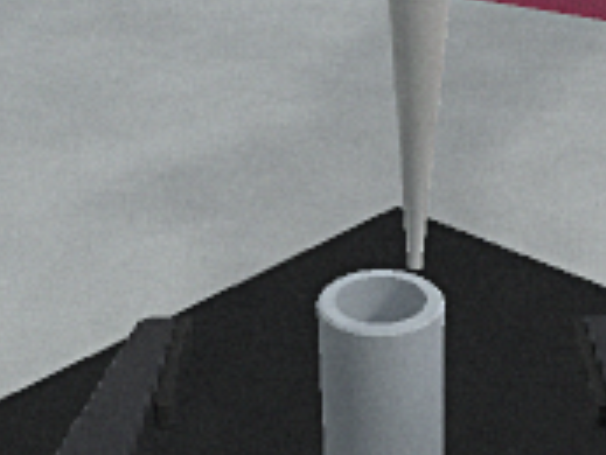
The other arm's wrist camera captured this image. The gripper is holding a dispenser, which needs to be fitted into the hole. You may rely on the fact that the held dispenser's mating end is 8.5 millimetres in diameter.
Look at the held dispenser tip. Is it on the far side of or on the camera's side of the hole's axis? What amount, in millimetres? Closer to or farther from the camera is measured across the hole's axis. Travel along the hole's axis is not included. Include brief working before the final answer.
Tip at [414, 266], hole at [380, 299]
Gap along the axis ≈ 0.8 mm
Pushed straight in, it lands at [414, 271]
Its miss has a component of 27.2 px away from the camera
Scale that way ≈ 3.96 px/mm
Offset = 27.2 / 3.96 = 6.9 mm
Final answer: Far side, 6.9 mm
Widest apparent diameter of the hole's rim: 92 px
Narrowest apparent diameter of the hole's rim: 47 px
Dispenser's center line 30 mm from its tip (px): [418, 41]
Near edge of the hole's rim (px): [380, 323]
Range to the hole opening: 13.7 cm
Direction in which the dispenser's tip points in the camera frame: [0.01, 0.89, 0.45]
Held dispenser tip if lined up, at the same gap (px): [380, 293]
